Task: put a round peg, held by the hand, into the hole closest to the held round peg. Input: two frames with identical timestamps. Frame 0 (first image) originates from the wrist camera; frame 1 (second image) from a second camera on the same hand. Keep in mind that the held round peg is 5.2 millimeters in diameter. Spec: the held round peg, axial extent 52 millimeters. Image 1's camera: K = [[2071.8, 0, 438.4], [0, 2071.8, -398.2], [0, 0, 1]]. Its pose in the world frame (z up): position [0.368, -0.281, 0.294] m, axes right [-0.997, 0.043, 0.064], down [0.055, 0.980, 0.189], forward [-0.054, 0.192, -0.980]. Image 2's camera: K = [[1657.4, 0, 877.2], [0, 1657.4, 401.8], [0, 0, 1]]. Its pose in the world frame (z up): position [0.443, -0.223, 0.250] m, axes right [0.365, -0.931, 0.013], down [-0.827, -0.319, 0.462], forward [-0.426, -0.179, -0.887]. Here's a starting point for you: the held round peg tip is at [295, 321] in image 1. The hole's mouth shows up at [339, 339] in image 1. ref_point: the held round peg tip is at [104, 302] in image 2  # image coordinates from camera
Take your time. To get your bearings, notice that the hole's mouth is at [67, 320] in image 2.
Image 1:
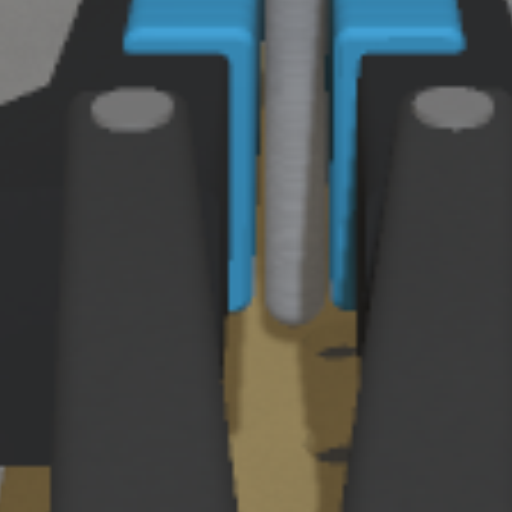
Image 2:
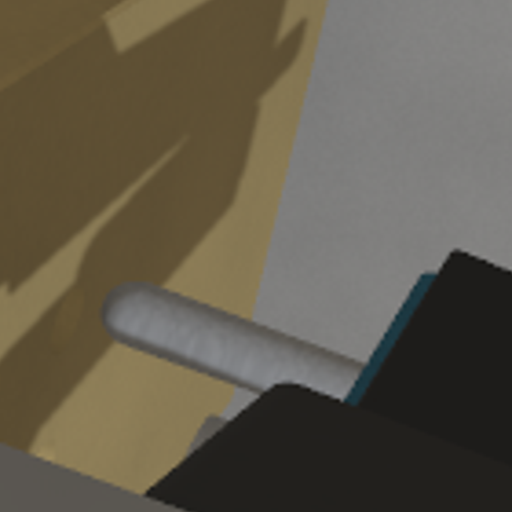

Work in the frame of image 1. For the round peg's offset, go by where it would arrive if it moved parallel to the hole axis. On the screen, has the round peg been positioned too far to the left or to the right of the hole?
It has been positioned too far to the left.
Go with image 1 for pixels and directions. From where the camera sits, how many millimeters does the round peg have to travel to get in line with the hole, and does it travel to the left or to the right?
3.6 mm, to the right
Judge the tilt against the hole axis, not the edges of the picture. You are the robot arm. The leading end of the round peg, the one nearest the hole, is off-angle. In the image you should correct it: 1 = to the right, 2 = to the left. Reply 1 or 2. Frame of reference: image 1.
1
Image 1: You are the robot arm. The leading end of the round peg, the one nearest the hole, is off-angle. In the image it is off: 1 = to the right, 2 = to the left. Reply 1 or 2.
2
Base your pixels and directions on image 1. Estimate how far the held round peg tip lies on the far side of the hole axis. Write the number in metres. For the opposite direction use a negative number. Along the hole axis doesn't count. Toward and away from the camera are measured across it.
-0.0016
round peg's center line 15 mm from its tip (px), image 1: [295, 154]
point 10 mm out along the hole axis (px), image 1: [332, 231]
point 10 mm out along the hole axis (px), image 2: [196, 361]
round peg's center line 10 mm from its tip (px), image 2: [234, 349]
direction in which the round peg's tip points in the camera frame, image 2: [-0.91, -0.36, -0.22]
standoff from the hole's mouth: 0.0029 m
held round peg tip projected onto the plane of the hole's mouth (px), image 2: [65, 289]
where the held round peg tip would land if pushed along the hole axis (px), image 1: [297, 353]
